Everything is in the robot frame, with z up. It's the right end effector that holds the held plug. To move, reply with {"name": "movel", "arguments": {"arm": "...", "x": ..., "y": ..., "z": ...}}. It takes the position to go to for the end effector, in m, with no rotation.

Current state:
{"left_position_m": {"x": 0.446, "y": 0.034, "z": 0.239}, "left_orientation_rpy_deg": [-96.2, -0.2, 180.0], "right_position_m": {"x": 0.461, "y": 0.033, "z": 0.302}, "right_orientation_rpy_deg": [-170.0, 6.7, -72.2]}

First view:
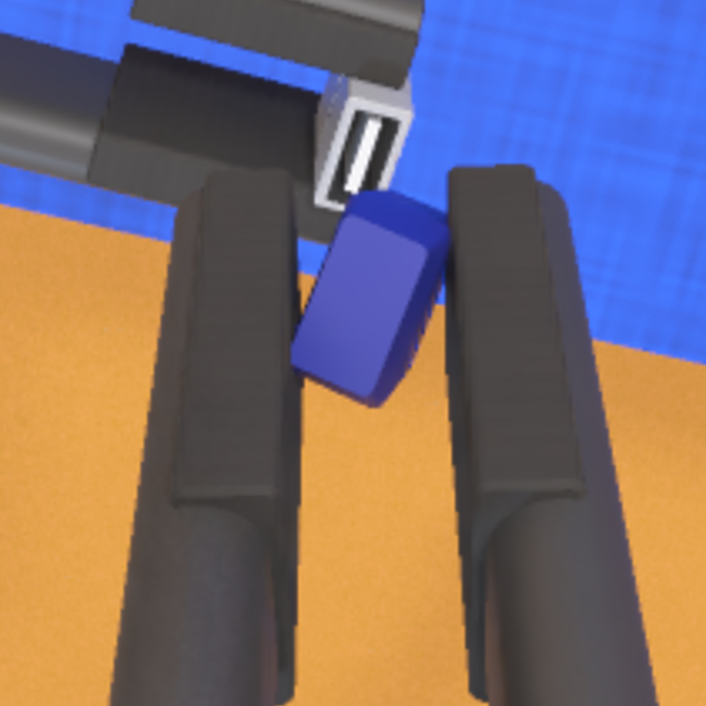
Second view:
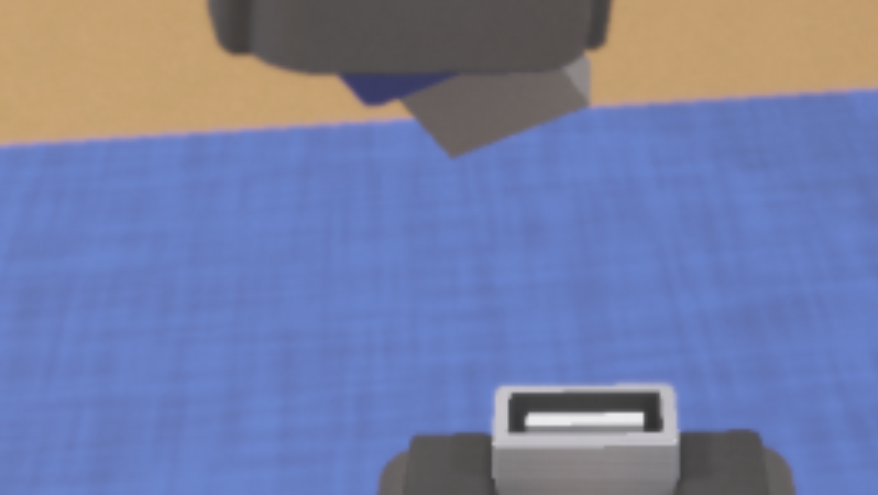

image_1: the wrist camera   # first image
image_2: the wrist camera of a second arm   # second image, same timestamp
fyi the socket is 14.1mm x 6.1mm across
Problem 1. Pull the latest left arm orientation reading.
[-96.2, -0.2, 180.0]

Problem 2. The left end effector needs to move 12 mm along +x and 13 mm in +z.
{"name": "movel", "arguments": {"arm": "left", "x": 0.458, "y": 0.034, "z": 0.252}}
